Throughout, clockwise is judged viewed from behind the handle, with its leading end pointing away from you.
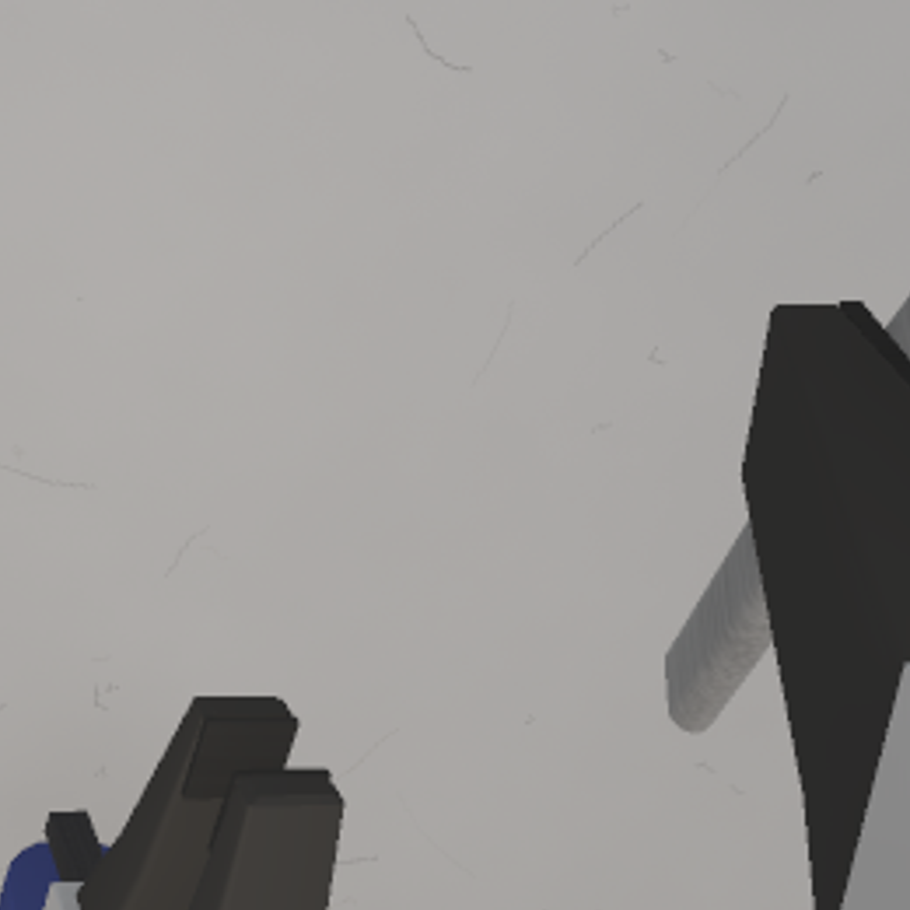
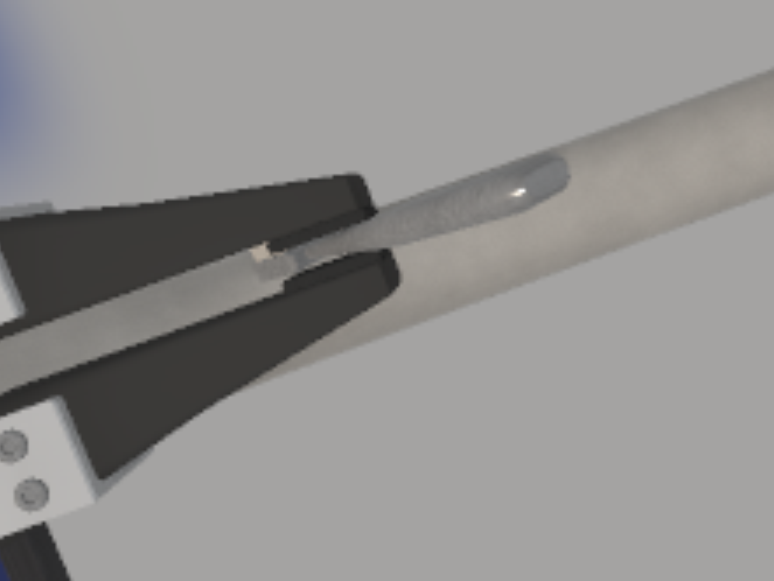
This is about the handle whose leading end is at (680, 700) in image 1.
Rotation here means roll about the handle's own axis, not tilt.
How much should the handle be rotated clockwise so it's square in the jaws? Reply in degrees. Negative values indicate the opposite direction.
-7

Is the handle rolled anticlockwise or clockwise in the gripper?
clockwise

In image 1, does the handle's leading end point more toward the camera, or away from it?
away
